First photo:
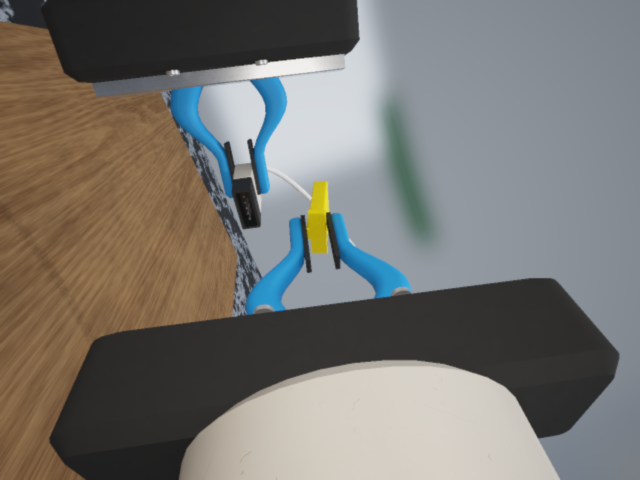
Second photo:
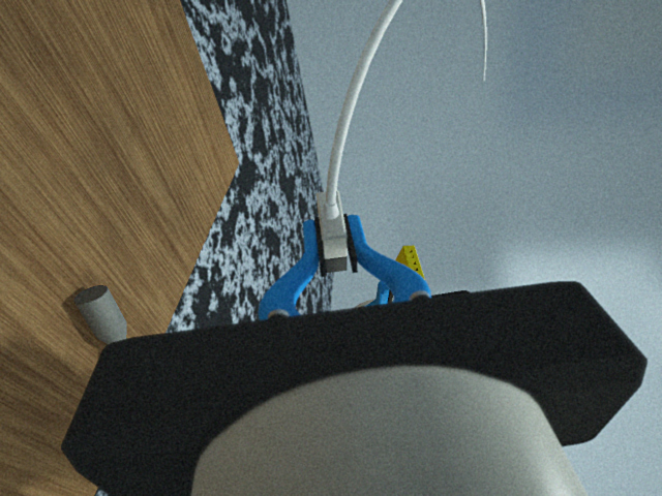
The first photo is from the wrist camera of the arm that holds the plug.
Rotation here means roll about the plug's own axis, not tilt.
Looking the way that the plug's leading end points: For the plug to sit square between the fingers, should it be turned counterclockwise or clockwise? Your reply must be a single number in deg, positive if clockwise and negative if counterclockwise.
0
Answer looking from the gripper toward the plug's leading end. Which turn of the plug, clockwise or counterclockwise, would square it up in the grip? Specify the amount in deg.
0 degrees
